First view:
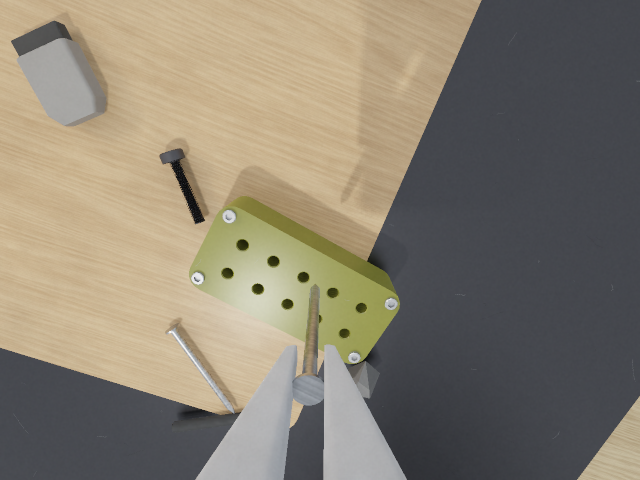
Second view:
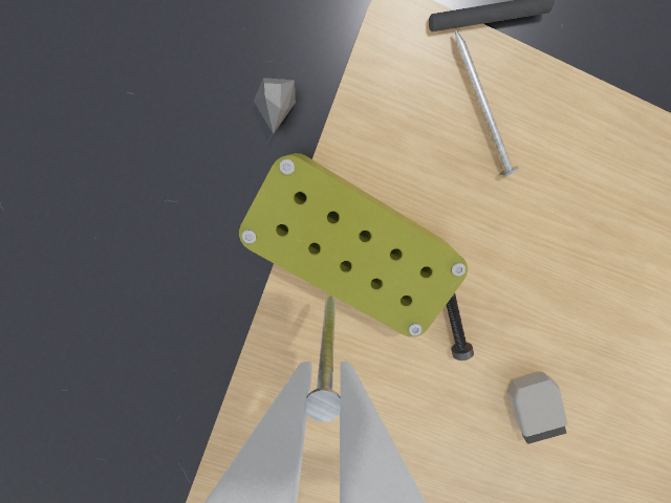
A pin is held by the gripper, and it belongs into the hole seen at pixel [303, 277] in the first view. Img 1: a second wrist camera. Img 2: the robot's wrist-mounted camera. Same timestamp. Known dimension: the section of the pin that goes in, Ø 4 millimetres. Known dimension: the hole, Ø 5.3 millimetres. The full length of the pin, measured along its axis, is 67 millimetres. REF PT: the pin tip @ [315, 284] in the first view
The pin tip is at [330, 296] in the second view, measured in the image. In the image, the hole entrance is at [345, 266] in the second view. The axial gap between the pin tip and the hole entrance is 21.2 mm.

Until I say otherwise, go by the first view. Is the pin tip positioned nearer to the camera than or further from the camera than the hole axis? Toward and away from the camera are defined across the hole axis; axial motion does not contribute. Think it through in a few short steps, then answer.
The first view: tip at [315, 284], hole at [303, 277]
The second view: tip at [330, 296], hole at [345, 266]
Let g be the gap along the axis, d the offset away from the first view's camera, and s the offset to the right in the first view
s ≈ 5.5 mm
In the first view it looks 2.0 mm out along the axis: 0.37 g + 0.93 d - 0.04 s = 2.0
In the second view it looks 11.4 mm out along the axis: 0.31 g - 0.94 d - 0.16 s = 11.4
Solving: g = 21.2 mm, d = -6.1 mm
Final answer: Nearer
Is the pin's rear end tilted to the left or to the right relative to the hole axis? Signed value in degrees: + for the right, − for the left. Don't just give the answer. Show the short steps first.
Tip at [315, 284]
50 mm back along its center line: [311, 351]
If it were straight, that would be at [311, 351]
The difference has a component of 0.0 px to the left
At about 3.47 px/mm, that's 0.0 / 3.47 = 0.0 mm
Its rear end leans asin(0.0 / 50) = 0° that way
Final answer: 0
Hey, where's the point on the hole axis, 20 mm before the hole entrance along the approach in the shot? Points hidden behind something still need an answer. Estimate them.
[300, 295]
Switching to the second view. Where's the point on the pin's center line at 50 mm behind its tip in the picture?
[326, 365]
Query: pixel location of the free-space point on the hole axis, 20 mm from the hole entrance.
[346, 282]
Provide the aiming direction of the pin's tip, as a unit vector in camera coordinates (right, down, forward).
[0.00, -0.30, 0.96]
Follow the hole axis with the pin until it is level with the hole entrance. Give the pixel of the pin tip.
[331, 278]
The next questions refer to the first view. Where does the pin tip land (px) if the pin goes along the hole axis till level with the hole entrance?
[316, 266]
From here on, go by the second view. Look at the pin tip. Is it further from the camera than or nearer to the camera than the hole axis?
Further
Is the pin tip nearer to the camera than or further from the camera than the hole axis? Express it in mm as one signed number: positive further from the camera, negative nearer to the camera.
5.4
